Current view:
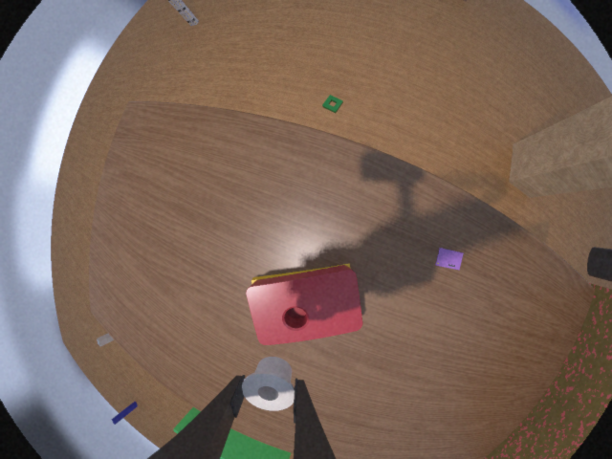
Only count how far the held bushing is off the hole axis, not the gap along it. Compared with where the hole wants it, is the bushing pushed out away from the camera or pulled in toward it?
Pushed out
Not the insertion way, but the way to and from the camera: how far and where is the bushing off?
5.9 mm too far from the camera
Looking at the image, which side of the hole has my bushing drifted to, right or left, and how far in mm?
Left, 9.7 mm
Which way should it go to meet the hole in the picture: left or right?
Right
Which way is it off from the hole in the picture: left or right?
Left
